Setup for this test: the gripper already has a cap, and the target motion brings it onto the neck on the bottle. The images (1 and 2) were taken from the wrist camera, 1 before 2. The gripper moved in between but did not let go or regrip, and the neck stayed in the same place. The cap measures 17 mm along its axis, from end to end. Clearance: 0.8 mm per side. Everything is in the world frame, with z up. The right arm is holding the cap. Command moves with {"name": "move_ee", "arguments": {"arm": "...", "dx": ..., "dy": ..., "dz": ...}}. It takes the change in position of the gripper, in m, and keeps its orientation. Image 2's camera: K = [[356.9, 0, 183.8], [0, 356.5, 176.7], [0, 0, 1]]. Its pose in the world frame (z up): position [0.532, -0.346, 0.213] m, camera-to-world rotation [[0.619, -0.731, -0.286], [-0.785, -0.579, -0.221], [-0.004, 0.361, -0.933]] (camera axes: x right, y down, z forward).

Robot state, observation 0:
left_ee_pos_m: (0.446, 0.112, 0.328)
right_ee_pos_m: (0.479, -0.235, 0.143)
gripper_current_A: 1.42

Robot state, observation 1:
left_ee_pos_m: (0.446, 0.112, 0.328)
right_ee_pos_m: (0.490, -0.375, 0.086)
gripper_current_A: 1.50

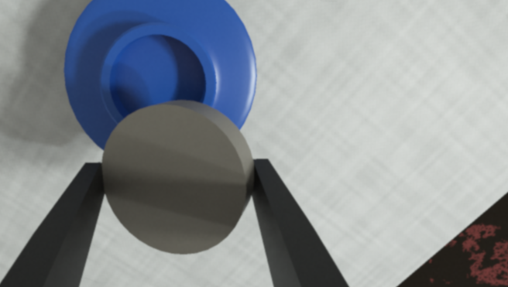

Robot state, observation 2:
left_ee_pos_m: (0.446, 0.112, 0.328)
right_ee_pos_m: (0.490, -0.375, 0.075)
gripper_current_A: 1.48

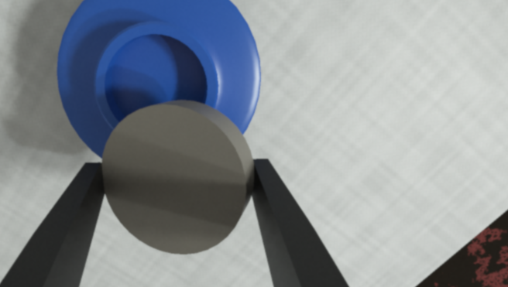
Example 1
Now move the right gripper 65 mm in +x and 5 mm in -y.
{"name": "move_ee", "arguments": {"arm": "right", "dx": 0.065, "dy": -0.005, "dz": 0.000}}
